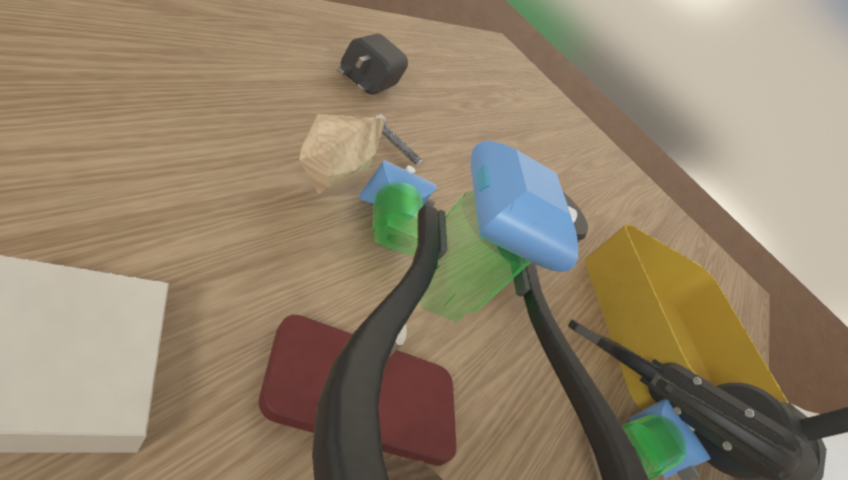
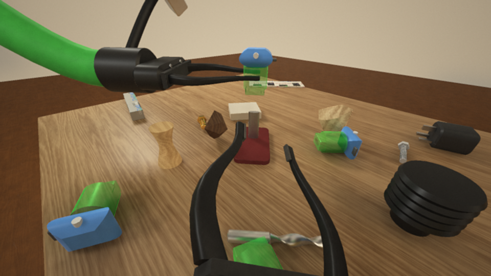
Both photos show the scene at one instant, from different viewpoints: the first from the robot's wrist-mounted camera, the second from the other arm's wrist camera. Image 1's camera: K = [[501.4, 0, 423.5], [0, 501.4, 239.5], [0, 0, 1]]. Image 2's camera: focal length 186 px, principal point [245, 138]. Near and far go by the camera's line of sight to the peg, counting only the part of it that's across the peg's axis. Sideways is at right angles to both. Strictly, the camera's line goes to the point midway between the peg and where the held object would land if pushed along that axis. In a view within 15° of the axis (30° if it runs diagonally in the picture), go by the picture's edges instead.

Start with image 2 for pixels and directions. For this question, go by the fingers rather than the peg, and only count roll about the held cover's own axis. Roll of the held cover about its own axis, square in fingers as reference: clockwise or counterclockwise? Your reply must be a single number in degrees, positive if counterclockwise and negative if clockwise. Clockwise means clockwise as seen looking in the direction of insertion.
0

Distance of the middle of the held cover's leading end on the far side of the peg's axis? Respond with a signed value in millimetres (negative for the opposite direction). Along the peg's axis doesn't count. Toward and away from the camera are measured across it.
0.0

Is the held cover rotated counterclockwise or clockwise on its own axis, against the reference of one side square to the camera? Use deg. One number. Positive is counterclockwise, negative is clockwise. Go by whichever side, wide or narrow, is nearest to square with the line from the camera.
-2

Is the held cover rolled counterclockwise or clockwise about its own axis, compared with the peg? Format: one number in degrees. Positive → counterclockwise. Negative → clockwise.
0
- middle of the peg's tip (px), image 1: [399, 328]
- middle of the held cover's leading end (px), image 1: [438, 288]
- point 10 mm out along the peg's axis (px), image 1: [412, 315]
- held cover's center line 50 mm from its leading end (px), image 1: [523, 200]
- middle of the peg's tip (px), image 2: [254, 111]
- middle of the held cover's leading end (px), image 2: [254, 93]
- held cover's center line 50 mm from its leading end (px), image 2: [256, 56]
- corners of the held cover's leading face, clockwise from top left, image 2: [246, 91], [264, 91], [264, 95], [245, 94]
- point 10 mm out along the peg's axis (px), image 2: [254, 105]
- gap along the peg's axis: 28.7 mm
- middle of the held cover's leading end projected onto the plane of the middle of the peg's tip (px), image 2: [254, 111]
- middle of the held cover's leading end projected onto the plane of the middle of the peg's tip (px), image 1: [399, 328]

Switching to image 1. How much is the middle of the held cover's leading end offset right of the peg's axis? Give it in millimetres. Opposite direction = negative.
0.0
